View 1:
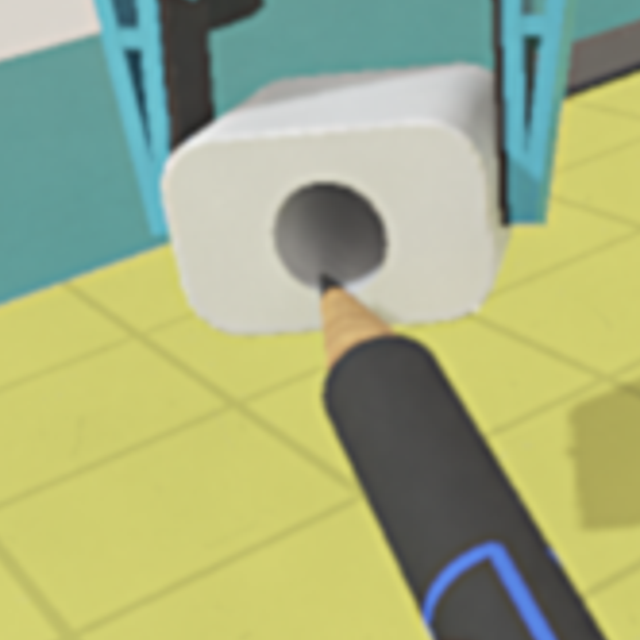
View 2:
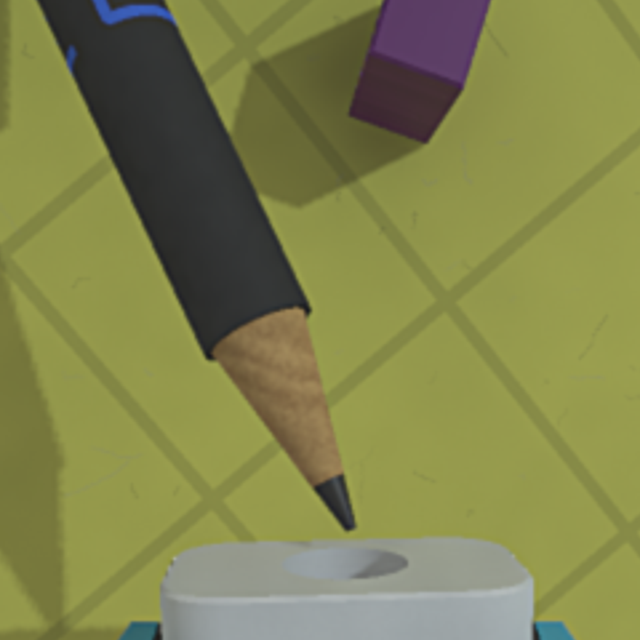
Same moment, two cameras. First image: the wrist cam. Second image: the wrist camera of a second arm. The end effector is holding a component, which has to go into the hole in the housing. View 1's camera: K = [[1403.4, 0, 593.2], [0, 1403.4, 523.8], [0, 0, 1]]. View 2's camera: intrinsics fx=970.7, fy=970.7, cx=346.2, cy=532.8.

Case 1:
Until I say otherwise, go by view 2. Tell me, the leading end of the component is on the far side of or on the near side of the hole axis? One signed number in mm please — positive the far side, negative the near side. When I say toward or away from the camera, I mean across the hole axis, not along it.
4.5
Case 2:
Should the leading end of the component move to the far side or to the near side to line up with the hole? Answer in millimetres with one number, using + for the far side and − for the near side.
-4.5
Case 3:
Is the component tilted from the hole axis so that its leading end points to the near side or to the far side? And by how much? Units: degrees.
near side, 15°
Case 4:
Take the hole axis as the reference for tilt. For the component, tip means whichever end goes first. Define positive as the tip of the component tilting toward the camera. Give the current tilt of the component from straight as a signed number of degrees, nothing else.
15
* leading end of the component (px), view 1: [323, 278]
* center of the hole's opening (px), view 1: [330, 238]
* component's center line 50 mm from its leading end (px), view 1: [439, 493]
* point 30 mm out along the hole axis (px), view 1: [277, 309]
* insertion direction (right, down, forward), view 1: [0.04, -0.45, 0.89]
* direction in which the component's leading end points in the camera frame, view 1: [-0.39, -0.60, 0.70]
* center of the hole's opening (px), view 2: [345, 562]
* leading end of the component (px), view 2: [351, 530]
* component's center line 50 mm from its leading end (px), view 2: [186, 181]
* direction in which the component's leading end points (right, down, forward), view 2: [0.43, 0.90, -0.03]
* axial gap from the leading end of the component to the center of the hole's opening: 3.1 mm
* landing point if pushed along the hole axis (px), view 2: [351, 553]
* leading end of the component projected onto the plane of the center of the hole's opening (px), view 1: [328, 271]
